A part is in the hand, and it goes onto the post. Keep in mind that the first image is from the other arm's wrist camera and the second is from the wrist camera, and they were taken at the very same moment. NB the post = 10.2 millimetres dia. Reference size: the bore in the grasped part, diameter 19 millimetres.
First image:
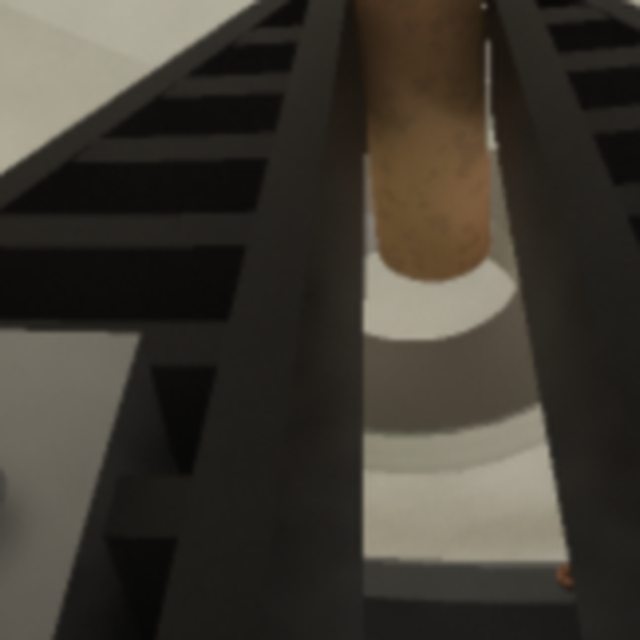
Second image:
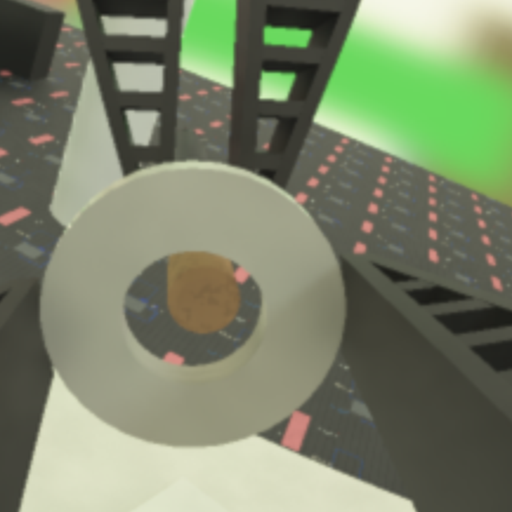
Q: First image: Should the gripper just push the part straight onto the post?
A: Yes. It's lined up and straight, so slide it straight on.
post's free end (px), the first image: [434, 254]
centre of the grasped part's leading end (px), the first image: [416, 267]
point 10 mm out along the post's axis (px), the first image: [439, 329]
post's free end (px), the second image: [204, 303]
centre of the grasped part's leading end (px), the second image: [192, 304]
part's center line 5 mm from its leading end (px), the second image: [193, 319]
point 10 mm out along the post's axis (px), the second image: [208, 333]
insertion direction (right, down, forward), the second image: [-0.10, -0.21, 0.97]
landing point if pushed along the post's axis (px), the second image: [192, 301]
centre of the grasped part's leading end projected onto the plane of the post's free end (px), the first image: [416, 257]
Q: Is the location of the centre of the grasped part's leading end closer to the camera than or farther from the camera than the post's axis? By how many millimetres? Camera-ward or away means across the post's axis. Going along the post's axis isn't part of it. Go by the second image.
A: 1 mm closer
